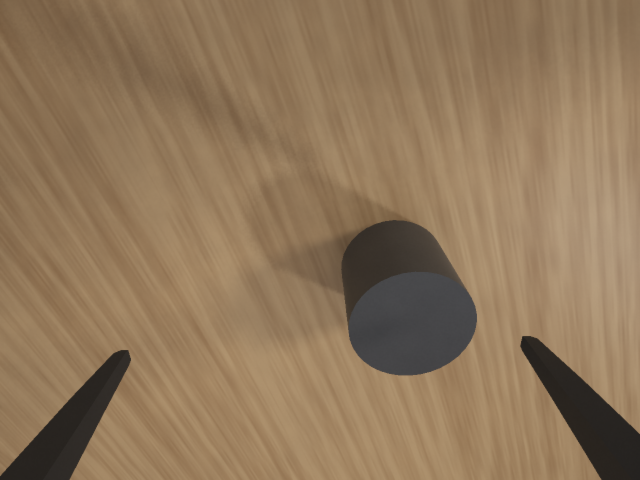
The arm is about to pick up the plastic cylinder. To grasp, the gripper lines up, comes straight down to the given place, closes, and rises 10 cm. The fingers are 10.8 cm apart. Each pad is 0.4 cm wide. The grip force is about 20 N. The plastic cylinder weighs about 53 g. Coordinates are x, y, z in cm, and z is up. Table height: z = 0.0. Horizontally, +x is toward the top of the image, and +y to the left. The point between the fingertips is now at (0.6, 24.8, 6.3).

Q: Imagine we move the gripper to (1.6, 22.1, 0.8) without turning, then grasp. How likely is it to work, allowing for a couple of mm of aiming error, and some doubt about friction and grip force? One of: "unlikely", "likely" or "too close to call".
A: unlikely

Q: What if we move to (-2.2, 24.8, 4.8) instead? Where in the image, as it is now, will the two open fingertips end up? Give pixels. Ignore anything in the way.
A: (163, 388) and (483, 377)

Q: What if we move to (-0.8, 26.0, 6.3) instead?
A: (100, 392) and (472, 380)
